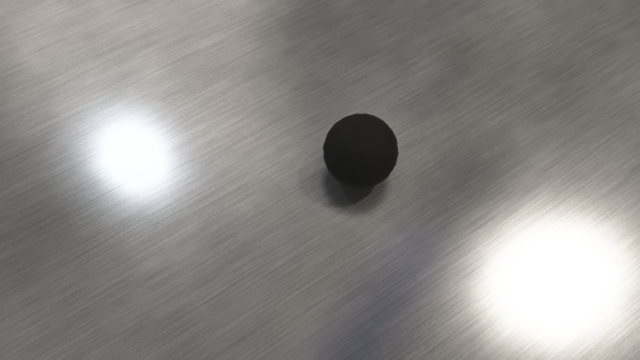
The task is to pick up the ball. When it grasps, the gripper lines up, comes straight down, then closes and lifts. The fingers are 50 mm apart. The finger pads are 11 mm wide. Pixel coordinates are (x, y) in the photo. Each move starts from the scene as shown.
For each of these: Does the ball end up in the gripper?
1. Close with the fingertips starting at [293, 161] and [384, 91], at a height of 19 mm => No.
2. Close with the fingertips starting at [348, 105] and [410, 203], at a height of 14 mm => Yes.
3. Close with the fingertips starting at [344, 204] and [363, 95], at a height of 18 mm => Yes.
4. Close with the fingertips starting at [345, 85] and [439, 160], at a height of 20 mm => No.
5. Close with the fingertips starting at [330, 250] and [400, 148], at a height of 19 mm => No.
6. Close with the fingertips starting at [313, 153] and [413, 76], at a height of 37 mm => No.
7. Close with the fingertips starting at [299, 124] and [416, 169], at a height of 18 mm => Yes.
